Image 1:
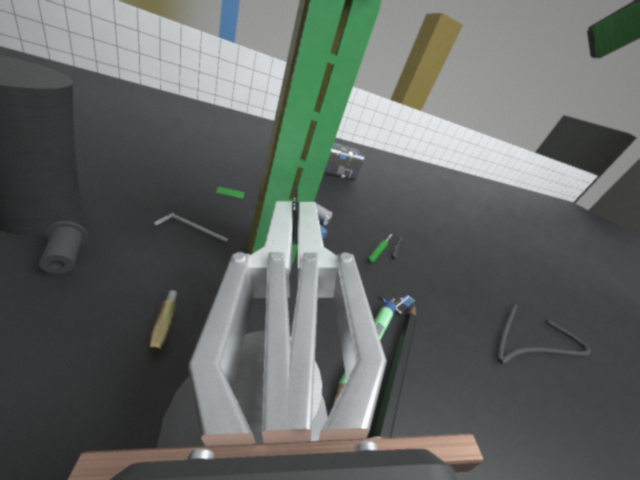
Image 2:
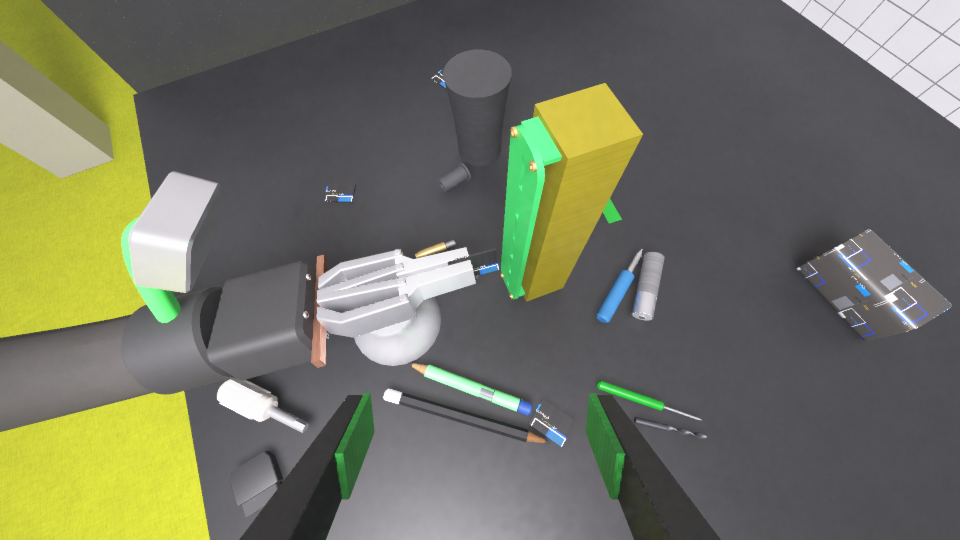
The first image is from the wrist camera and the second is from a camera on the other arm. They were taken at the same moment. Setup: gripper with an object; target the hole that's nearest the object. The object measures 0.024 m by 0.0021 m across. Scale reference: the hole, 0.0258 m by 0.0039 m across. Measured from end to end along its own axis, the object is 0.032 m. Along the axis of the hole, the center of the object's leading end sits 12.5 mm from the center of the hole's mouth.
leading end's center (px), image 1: (296, 200)
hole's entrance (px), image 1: (295, 184)
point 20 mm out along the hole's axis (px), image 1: (298, 198)
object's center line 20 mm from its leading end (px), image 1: (295, 216)
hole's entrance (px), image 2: (512, 250)
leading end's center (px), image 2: (497, 259)
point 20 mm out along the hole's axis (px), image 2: (487, 258)
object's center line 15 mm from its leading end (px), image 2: (478, 264)
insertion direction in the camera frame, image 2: [0.93, -0.33, 0.12]
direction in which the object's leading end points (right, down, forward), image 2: [0.96, -0.26, 0.05]
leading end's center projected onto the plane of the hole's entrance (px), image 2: (512, 253)
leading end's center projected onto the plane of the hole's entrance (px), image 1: (294, 191)
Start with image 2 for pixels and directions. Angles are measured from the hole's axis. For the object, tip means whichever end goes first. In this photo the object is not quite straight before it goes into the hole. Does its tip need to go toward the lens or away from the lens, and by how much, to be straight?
Away from the lens, 4°
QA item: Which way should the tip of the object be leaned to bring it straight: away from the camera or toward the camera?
The tip should be leaned 4° away from the camera.
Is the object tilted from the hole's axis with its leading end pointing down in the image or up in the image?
down
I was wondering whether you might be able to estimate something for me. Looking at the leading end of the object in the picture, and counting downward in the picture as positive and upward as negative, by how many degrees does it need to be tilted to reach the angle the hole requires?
-4°
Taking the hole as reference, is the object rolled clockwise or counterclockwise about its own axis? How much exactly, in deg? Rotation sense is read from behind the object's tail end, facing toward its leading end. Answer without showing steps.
counterclockwise, 15°
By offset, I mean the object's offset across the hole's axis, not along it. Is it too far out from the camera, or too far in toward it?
Too far out from the camera, 4.1 mm.
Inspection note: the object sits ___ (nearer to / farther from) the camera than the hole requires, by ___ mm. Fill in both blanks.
Farther from, 4.1 mm
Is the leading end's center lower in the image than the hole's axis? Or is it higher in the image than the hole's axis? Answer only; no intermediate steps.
lower
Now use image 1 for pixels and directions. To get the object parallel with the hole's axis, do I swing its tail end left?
no
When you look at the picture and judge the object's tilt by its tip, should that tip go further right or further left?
The tip should go further left.
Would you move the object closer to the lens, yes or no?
Yes
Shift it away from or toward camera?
Toward
